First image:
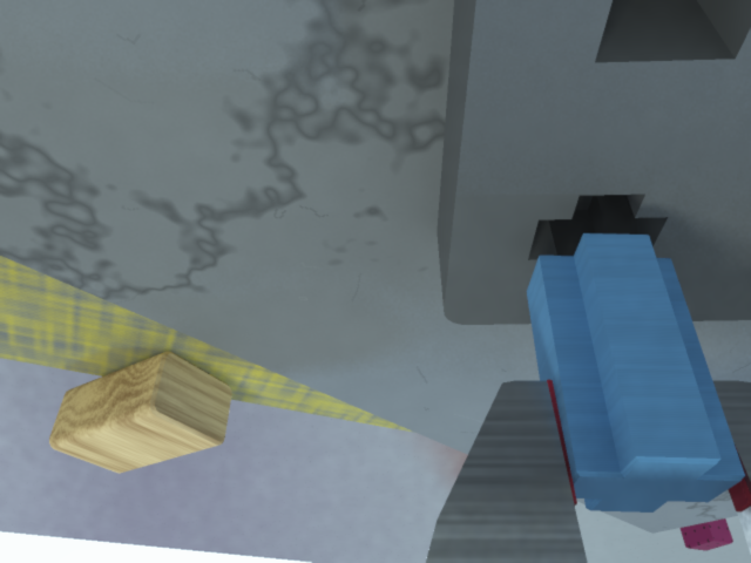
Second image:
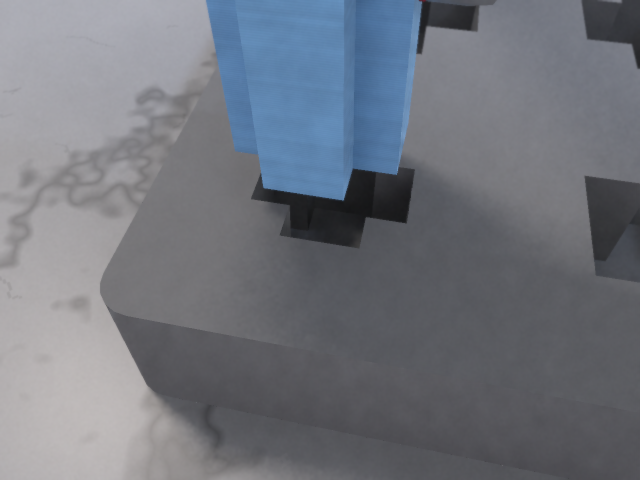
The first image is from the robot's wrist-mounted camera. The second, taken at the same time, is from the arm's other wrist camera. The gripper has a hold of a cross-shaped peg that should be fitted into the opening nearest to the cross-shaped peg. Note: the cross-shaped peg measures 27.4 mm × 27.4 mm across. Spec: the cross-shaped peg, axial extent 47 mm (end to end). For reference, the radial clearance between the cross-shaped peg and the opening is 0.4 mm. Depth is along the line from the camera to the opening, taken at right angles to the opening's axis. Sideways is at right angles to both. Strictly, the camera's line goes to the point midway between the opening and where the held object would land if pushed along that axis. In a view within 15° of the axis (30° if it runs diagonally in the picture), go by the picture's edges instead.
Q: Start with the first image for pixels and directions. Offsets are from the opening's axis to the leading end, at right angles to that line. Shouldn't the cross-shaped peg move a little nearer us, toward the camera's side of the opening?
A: No
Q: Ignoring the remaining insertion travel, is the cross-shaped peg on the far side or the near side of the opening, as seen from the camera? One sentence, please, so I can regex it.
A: It is on the near side.
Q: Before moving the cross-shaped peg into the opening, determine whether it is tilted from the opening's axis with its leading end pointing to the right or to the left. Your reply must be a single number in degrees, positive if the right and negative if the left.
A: 2.0
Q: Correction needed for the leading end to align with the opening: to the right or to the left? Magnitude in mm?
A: right, 2.0 mm
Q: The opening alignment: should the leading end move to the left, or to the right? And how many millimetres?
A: right, 2.0 mm
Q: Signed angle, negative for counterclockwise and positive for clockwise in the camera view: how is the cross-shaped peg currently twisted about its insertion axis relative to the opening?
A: 1.7°
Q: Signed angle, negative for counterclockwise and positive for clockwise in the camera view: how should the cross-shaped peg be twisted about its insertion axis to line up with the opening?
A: -1.7°
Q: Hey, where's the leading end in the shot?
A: (595, 273)
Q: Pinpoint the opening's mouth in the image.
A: (595, 239)
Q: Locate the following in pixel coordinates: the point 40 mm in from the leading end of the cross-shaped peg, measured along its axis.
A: (637, 451)
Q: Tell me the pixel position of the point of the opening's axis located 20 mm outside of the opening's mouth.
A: (616, 311)
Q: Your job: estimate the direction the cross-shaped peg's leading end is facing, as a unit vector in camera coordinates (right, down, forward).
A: [0.03, -0.80, 0.60]
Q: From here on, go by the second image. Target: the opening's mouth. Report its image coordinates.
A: (334, 183)
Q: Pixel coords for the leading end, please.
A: (323, 139)
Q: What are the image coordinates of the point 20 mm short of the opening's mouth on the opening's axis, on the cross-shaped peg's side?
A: (337, 94)
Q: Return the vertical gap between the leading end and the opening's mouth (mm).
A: 10.0 mm
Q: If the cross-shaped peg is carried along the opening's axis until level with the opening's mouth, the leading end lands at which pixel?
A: (322, 181)
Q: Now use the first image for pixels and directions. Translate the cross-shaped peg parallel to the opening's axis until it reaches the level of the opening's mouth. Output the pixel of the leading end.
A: (585, 239)
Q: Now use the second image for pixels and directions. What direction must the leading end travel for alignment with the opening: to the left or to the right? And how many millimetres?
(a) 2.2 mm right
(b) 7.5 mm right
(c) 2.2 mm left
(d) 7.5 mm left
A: a
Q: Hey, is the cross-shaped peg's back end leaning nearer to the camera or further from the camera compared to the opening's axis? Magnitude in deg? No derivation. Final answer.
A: nearer, 0.8°
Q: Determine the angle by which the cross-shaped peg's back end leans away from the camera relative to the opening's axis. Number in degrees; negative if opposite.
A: -0.8
